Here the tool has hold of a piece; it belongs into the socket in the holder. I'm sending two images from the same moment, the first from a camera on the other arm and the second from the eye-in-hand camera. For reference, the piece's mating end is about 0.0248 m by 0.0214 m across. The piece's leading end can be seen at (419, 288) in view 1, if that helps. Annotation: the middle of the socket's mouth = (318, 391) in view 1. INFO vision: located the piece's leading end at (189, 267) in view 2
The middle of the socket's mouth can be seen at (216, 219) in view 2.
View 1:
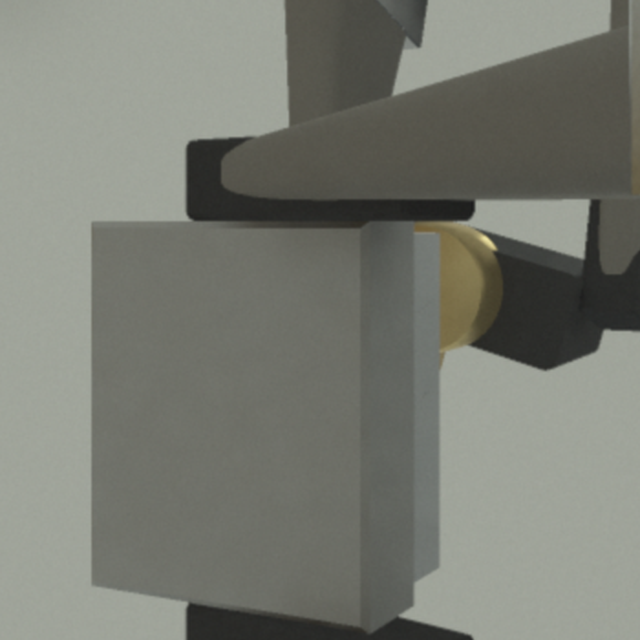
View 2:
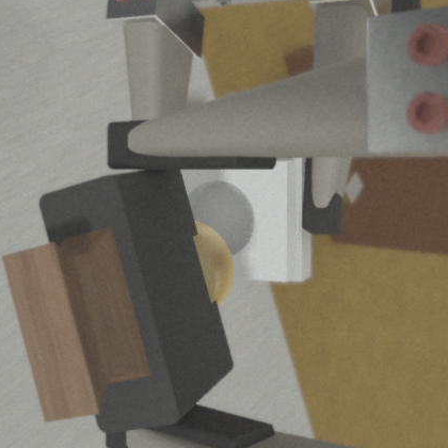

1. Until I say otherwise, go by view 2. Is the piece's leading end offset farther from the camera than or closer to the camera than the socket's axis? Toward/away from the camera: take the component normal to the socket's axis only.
Closer
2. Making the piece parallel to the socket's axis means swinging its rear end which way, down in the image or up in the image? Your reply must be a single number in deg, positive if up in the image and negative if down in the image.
+2
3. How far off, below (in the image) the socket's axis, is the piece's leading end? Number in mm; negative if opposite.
+9
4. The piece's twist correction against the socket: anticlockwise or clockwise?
The twist correction is clockwise.
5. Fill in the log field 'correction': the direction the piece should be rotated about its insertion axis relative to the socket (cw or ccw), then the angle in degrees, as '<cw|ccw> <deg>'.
cw 15
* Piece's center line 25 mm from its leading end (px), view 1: (469, 282)
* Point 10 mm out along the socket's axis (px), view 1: (353, 382)
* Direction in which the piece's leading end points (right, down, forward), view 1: [-0.46, 0.00, -0.89]
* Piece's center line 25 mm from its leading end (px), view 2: (141, 289)
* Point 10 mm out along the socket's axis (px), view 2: (204, 222)
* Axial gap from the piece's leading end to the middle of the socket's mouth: 48 mm
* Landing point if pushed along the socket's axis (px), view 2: (252, 244)
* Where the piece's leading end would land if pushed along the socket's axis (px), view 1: (272, 306)
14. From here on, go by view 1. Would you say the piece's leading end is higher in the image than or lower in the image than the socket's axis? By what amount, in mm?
12 mm higher
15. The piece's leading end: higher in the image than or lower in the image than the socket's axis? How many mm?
12 mm higher
